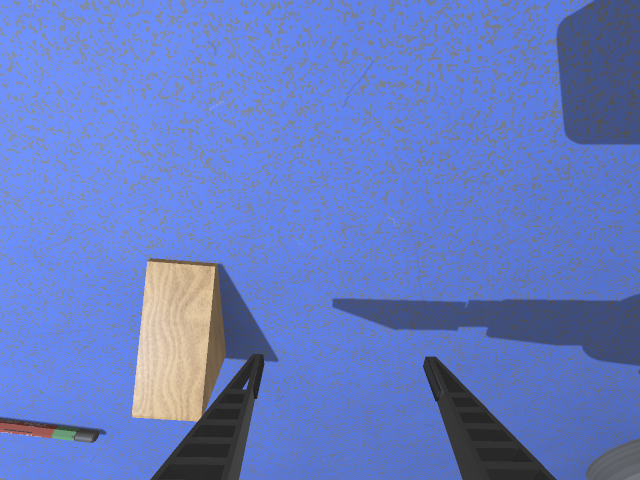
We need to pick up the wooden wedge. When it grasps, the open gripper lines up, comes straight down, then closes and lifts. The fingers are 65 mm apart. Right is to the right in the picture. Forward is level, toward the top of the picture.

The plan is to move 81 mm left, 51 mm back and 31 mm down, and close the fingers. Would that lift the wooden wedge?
No.
